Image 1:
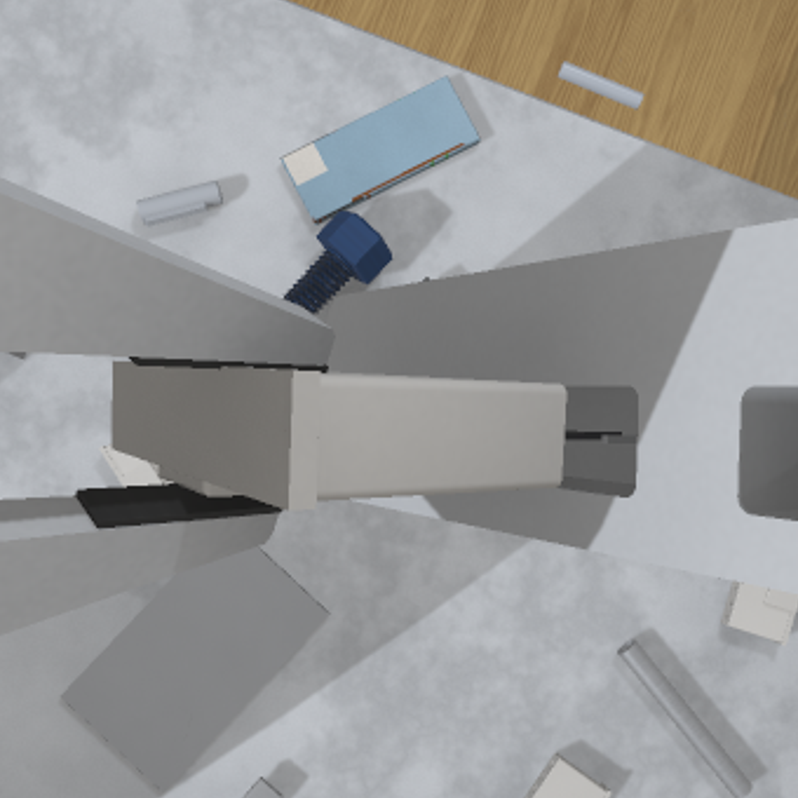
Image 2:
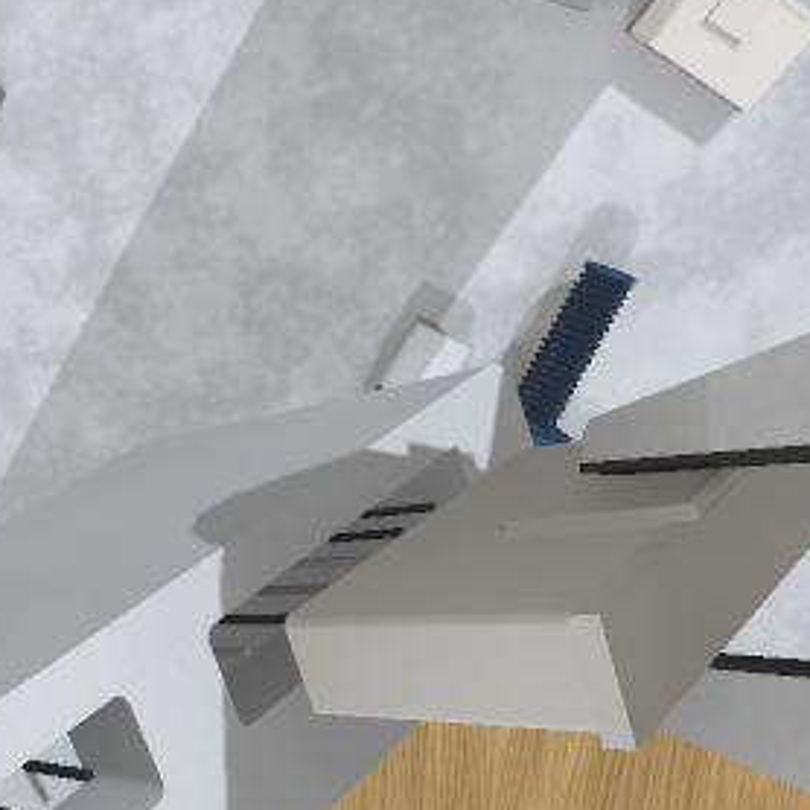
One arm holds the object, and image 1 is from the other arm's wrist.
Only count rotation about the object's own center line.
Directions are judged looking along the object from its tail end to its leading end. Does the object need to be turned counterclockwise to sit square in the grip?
no

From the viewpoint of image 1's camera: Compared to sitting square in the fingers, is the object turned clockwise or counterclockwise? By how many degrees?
counterclockwise, 24 deg

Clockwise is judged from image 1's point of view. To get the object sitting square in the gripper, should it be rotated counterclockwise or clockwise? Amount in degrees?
clockwise, 24 deg

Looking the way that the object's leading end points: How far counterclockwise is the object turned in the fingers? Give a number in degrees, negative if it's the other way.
24
